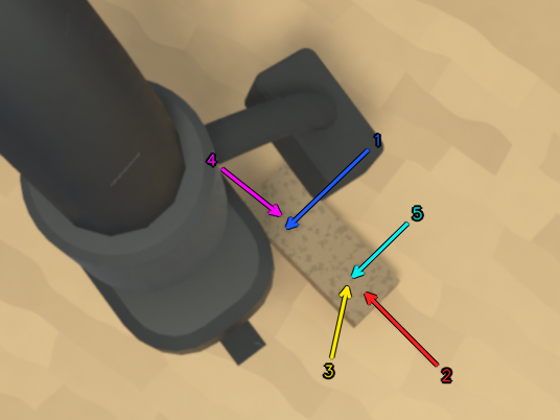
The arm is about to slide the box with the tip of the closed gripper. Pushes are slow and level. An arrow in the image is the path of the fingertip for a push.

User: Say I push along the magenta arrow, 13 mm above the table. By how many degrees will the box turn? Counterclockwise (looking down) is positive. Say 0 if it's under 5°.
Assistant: 0
